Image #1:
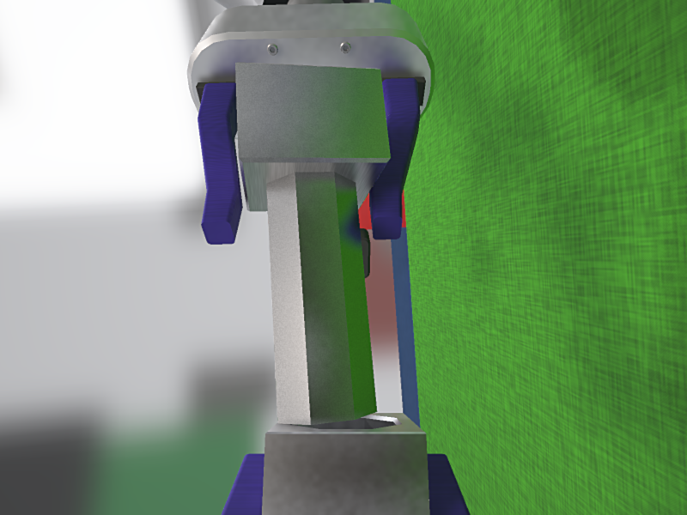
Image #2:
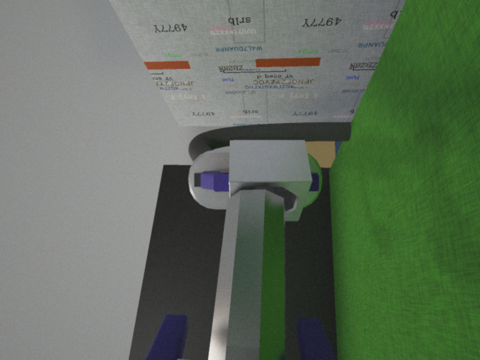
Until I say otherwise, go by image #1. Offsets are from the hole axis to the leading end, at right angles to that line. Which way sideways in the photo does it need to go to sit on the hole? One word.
right
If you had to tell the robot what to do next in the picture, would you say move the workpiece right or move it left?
I'd say move it right.
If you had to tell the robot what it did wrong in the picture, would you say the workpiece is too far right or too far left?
I'd say it's too far left.
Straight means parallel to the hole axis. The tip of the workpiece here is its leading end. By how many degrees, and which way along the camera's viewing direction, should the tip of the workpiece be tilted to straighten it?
2° toward the camera
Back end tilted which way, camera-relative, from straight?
Toward the camera.
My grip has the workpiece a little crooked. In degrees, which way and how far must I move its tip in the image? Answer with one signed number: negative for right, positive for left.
5°
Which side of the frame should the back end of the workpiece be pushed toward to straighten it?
Right
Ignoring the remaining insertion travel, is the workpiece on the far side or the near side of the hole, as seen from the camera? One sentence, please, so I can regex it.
It is on the far side.
